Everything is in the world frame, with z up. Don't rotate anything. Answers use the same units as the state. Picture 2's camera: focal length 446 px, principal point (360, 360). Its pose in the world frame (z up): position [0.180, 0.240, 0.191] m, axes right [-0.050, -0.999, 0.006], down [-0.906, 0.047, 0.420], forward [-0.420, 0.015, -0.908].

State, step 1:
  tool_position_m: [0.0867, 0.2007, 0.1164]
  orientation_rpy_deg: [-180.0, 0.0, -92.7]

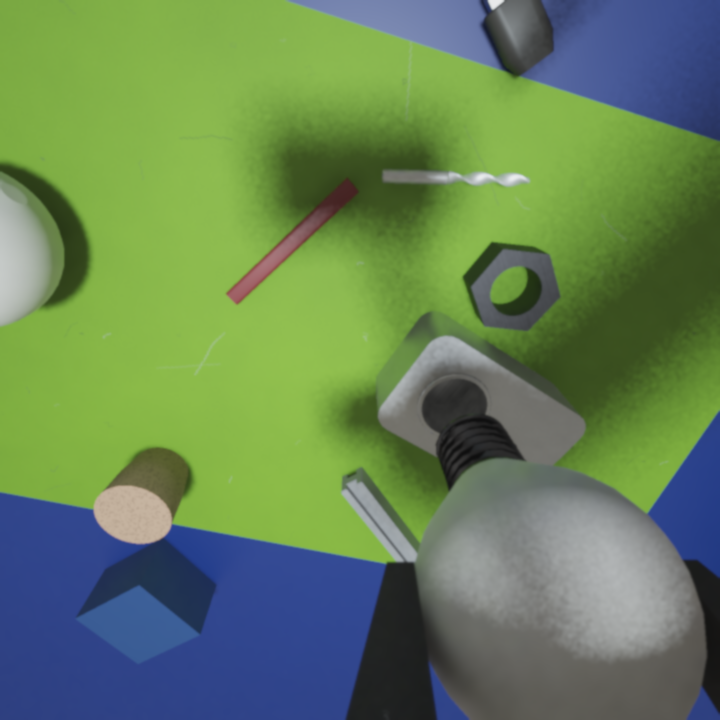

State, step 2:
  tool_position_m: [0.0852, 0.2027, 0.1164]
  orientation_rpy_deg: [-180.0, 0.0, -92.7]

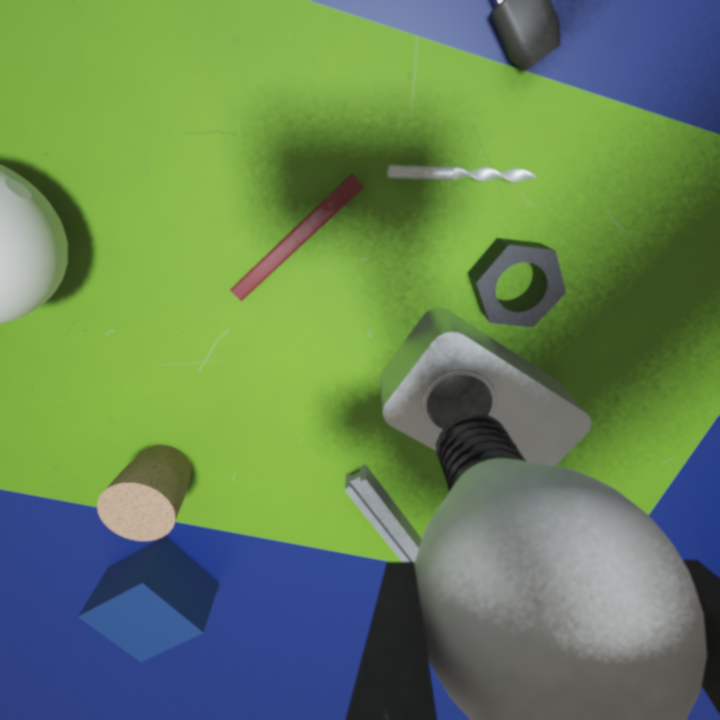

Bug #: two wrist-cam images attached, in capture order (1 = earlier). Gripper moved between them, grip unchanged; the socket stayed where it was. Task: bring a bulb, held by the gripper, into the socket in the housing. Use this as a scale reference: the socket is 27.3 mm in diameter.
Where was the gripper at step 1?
[0.0867, 0.2007, 0.1164]
